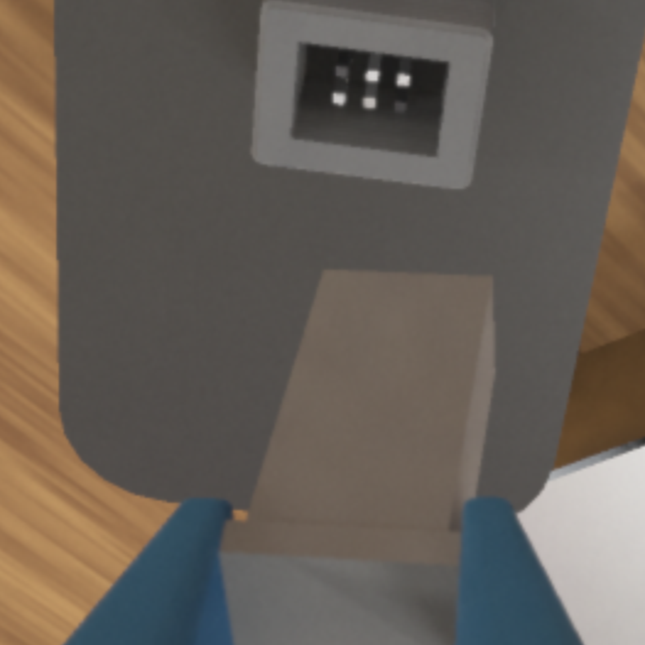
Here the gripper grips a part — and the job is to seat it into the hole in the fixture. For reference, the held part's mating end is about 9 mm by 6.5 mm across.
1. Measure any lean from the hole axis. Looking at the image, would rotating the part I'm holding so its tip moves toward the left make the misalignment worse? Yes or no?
No

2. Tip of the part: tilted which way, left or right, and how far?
5° to the right

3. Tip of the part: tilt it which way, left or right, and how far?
5° to the left

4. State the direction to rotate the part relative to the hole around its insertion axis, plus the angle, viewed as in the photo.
clockwise, 9°

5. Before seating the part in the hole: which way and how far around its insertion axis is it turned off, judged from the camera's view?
counterclockwise 9°

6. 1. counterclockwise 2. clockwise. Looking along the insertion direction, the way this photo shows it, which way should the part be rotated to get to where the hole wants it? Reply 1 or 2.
2

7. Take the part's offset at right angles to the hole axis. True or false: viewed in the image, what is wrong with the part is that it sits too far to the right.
True

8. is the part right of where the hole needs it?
yes

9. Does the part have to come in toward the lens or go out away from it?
in
